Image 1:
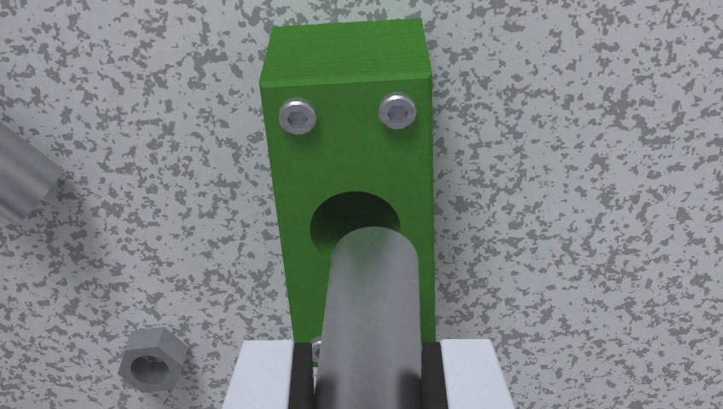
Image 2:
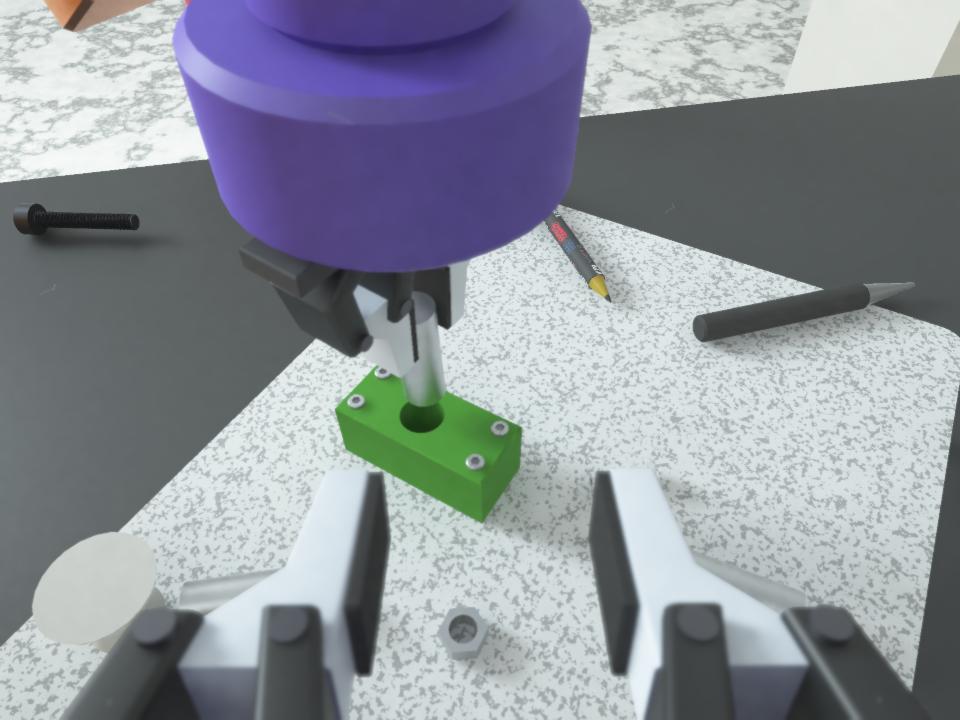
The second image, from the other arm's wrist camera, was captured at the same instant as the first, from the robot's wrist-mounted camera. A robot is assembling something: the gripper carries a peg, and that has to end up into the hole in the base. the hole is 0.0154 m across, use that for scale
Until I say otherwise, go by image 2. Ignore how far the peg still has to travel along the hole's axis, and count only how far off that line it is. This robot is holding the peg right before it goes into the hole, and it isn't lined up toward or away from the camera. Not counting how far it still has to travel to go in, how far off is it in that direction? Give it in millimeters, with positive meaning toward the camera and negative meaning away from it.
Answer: -3 mm
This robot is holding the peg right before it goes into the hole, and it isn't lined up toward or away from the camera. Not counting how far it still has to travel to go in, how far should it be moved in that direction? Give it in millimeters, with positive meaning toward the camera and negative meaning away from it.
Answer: +3 mm
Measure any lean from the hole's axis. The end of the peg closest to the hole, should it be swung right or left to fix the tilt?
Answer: It should be swung left.
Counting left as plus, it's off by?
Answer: -2 mm
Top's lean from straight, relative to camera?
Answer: 2° toward the camera.
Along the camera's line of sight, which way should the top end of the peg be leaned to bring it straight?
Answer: Away from the camera
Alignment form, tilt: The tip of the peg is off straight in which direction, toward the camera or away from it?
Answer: The tip is off straight by 2° away from the camera.
